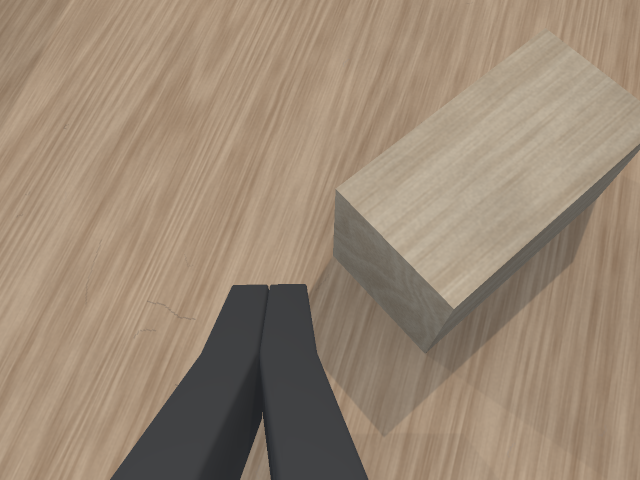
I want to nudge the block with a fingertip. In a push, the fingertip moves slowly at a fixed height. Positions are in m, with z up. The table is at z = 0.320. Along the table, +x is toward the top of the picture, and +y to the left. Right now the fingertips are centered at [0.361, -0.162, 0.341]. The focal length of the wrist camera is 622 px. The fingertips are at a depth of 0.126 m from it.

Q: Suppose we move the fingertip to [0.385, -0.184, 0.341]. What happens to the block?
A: It slides, and turns clockwise by about 10° (seen from above).

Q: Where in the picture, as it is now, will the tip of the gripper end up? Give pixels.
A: [375, 212]
